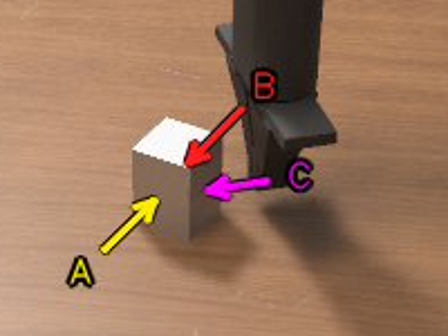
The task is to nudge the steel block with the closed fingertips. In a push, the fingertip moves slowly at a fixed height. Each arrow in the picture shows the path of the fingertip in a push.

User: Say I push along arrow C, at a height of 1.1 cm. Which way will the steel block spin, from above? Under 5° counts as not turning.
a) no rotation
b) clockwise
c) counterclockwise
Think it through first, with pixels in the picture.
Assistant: The push goes from [267, 181] to [208, 190].
In the picture, it goes mostly left.
The center of mass is at [177, 180]. Projected to the push's height, it's at [177, 195].
The push's line passes through the center of mass.
Pushing left, through the center of mass, slides it with almost no turn.
Answer: a
